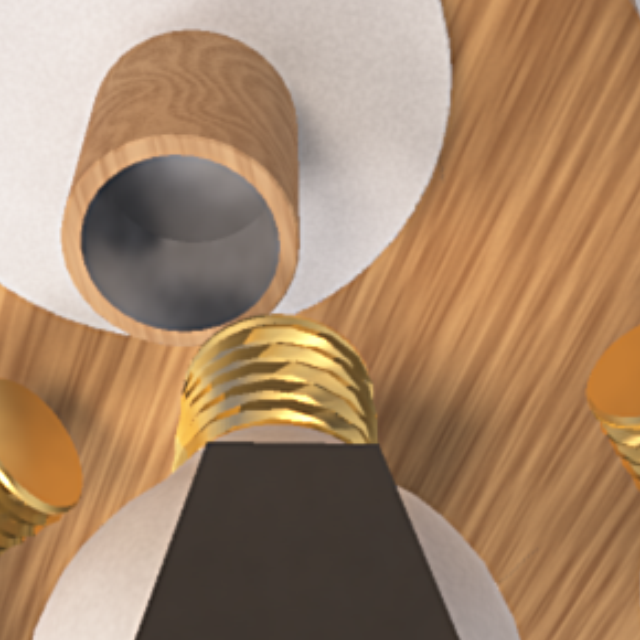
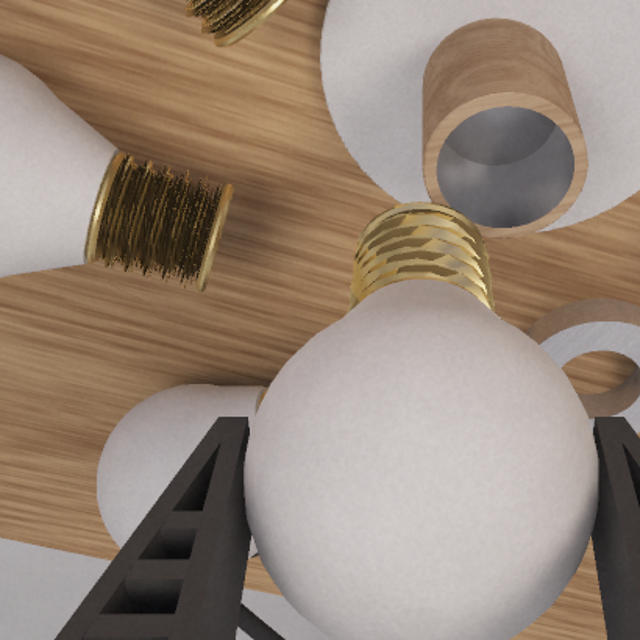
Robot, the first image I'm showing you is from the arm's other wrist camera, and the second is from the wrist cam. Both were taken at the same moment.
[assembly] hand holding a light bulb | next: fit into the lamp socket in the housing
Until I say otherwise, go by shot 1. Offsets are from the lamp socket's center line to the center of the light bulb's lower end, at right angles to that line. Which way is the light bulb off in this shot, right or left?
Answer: It's off to the right.
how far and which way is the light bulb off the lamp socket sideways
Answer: 14.0 mm right
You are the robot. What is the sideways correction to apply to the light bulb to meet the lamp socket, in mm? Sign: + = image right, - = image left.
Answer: -14.0 mm
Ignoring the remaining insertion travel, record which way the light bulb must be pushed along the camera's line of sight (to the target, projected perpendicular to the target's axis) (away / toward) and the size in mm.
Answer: Toward, 15.3 mm
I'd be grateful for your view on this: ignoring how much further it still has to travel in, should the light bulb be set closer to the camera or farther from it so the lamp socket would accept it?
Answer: closer
